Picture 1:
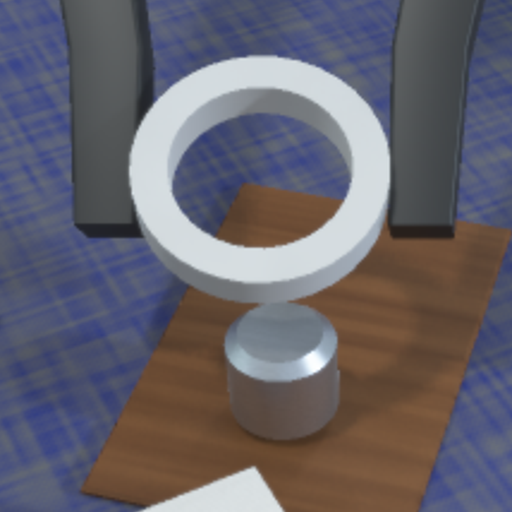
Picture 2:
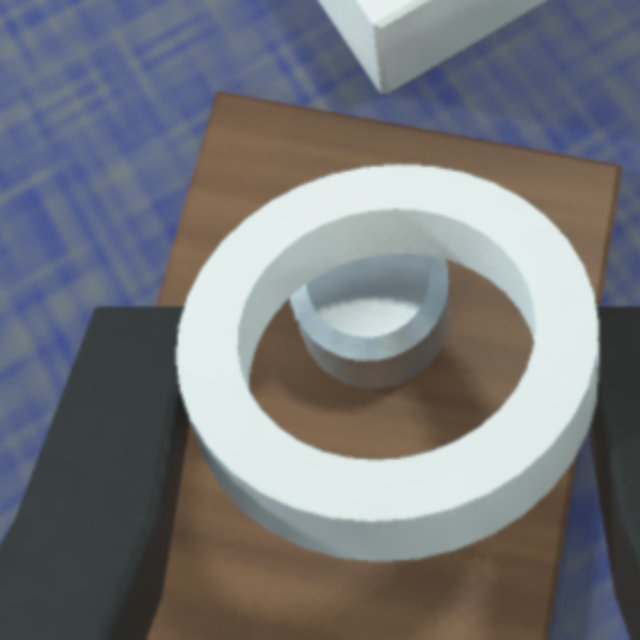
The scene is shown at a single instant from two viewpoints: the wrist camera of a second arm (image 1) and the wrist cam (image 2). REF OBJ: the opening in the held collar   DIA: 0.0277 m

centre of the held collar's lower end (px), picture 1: [262, 190]
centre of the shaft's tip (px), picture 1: [280, 331]
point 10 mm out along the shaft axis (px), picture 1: [276, 283]
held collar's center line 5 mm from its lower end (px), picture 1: [260, 173]
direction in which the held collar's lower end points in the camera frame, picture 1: [-0.03, 0.39, 0.92]
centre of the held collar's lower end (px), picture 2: [392, 370]
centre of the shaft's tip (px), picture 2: [367, 275]
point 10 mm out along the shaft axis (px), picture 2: [362, 246]
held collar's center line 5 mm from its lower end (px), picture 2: [387, 339]
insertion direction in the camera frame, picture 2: [0.04, 0.47, 0.88]
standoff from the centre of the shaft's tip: 16.1 mm
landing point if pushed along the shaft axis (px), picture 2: [399, 407]
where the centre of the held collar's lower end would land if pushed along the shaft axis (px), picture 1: [267, 269]
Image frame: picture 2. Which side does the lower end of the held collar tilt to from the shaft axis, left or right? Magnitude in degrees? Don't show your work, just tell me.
right, 3.2°
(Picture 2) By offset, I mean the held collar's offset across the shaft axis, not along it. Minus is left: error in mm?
3.4 mm
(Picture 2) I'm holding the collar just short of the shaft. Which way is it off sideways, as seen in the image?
Right.
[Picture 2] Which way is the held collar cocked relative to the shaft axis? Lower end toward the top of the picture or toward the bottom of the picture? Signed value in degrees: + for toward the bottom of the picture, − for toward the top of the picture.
20.5
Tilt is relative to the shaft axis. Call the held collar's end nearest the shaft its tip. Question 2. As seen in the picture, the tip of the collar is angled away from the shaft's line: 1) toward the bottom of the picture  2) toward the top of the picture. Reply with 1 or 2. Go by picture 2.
1
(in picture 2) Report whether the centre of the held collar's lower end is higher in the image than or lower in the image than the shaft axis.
lower
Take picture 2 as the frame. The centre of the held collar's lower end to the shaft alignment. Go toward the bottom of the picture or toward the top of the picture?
up
